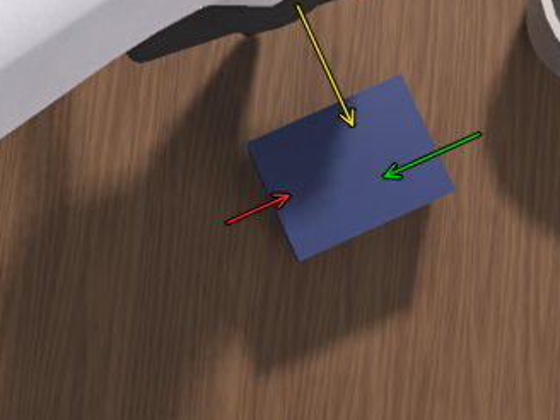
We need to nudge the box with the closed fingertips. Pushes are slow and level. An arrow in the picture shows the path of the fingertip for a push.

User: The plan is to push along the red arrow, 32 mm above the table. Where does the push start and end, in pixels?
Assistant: From [227, 223] to [288, 195]

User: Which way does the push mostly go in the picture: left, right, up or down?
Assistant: right

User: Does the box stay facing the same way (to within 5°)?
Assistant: Yes.
